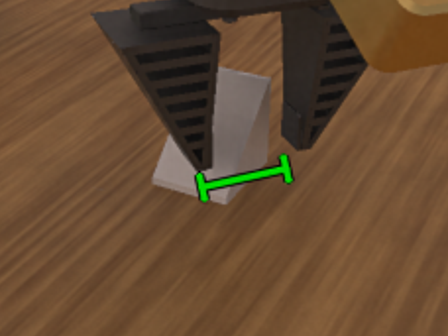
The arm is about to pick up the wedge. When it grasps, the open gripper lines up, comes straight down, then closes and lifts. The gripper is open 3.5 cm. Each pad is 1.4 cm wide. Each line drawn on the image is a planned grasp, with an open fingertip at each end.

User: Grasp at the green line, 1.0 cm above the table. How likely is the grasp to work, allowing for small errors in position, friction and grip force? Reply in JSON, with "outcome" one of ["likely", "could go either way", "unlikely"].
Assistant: {"outcome": "unlikely"}
